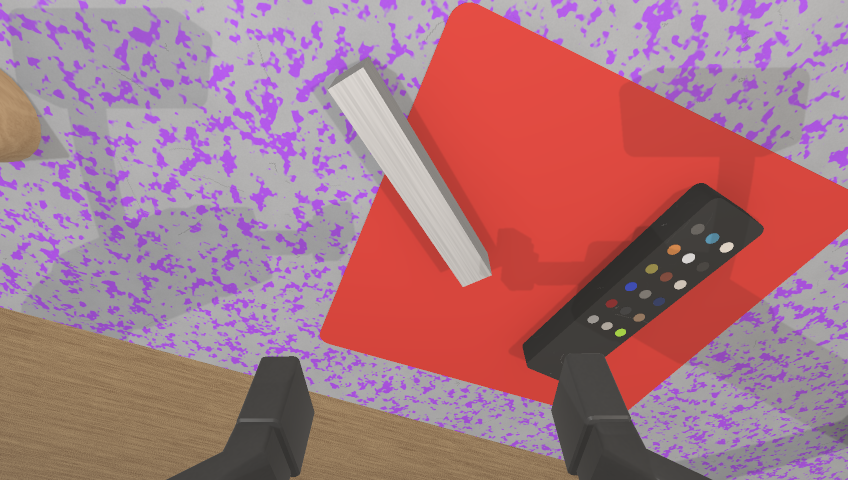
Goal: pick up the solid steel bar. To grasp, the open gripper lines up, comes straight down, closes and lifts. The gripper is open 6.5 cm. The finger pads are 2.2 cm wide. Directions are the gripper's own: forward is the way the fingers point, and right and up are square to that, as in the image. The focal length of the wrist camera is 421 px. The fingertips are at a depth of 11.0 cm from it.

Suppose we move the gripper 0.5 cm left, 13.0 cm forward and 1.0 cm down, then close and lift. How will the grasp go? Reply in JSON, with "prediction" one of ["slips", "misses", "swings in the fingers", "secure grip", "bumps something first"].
{"prediction": "secure grip"}

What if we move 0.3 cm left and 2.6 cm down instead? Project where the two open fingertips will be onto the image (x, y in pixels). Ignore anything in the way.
(312, 440) and (531, 439)

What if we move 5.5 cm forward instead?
(341, 258) and (519, 256)

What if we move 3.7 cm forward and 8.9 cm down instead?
(361, 436) and (504, 435)

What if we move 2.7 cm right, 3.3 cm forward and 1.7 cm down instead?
(416, 334) and (604, 332)

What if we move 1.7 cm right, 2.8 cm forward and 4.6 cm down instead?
(390, 398) and (563, 396)

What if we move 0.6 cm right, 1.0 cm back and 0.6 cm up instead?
(317, 406) and (597, 404)

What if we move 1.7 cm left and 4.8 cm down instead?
(282, 476) and (481, 474)

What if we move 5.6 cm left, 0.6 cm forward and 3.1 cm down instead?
(153, 430) and (358, 428)
